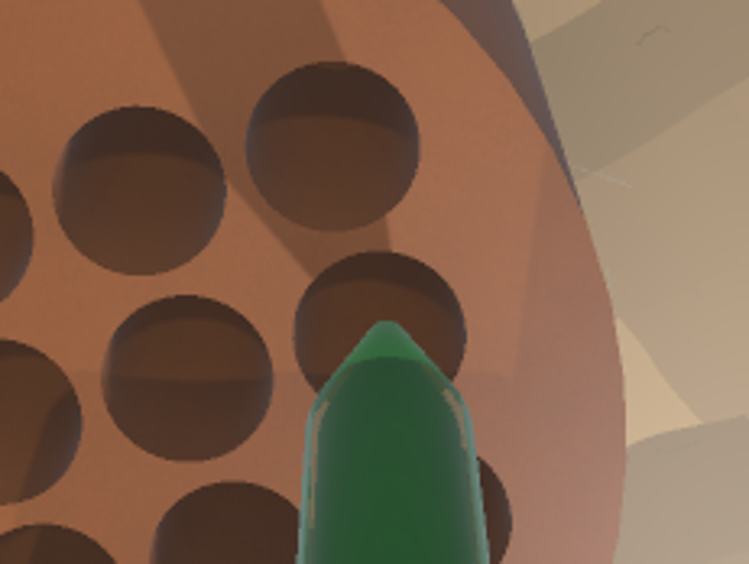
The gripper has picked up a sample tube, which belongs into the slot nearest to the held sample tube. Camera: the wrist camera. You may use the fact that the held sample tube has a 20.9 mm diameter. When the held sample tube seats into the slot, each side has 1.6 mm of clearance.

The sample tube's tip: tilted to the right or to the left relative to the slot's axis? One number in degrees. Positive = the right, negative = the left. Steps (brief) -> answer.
Tip at (386, 338)
30 mm back along its center line: (391, 510)
If it were straight, that would be at (392, 511)
The difference has a component of 0.4 px to the left
At about 8.77 px/mm, that's 0.4 / 8.77 = 0.0 mm
Its rear end leans asin(0.0 / 30) = 0° that way
So: 0

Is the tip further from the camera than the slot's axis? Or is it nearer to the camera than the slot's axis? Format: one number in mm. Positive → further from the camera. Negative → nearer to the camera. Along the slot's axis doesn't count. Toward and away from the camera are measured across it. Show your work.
Tip at (386, 338), slot at (379, 335)
Gap along the axis ≈ 0.2 mm
Pushed straight in, it lands at (386, 338)
Its miss has a component of 2.6 px further from the camera
Scale that way ≈ 7.01 px/mm
Offset = 2.6 / 7.01 = 0.4 mm
So: +0.4
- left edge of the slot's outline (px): (292, 337)
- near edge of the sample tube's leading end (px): (386, 320)
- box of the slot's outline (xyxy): [293, 251, 465, 419]
